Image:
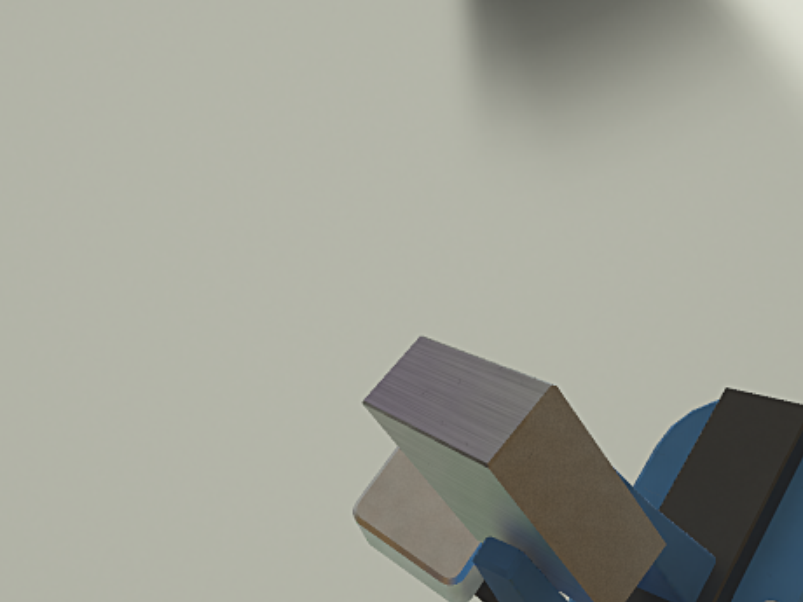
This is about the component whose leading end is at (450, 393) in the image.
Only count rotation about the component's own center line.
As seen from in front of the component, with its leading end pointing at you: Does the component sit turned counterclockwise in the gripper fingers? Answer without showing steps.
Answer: no
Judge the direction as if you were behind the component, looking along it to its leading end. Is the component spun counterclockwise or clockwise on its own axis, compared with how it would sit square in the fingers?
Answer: counterclockwise
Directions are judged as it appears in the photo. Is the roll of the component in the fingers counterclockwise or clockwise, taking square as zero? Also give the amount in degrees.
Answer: 6 degrees clockwise
